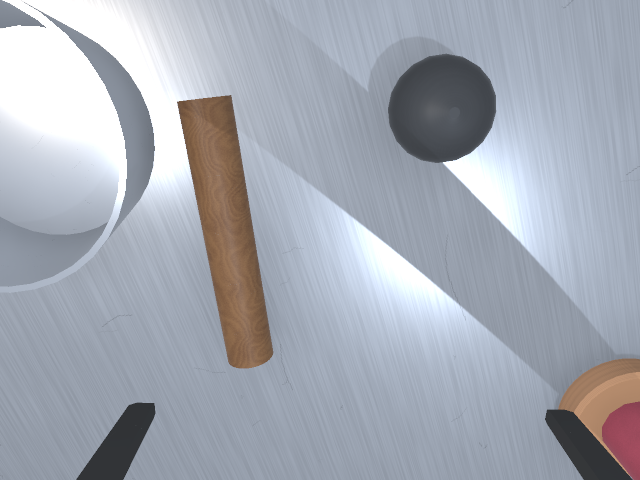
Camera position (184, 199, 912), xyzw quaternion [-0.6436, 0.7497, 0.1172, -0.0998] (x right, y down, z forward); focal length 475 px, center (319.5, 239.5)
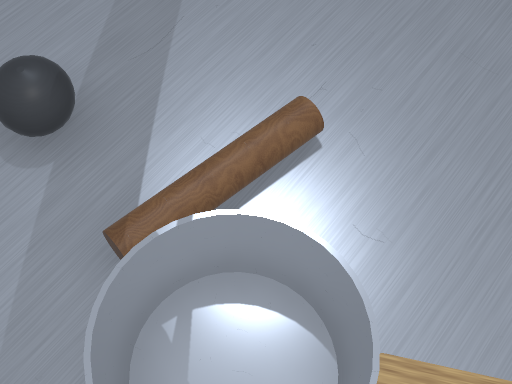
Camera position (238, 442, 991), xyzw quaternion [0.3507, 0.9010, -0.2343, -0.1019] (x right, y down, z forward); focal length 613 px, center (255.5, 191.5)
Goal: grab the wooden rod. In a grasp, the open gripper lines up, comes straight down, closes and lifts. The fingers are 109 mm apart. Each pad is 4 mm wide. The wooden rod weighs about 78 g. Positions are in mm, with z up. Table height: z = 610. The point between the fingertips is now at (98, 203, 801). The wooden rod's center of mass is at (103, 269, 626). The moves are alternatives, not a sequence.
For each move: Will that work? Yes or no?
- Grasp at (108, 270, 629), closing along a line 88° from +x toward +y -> Yes
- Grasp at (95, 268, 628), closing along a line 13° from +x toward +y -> No
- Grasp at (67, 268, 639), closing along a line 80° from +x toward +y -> No
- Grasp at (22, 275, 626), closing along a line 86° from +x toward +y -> Yes
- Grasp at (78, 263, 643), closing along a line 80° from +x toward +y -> No
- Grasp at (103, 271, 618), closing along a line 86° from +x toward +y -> Yes
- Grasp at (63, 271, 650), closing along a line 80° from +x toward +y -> No
